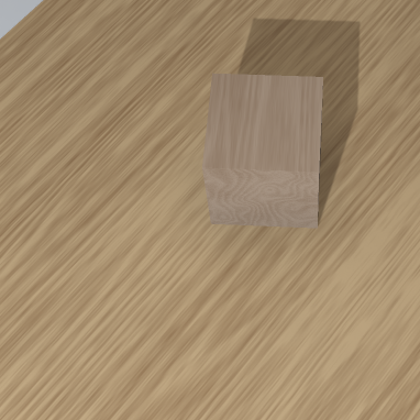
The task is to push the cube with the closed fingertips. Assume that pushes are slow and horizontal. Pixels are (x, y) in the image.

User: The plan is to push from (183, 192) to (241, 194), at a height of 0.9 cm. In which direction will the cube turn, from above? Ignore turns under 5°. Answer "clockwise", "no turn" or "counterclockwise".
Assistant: counterclockwise
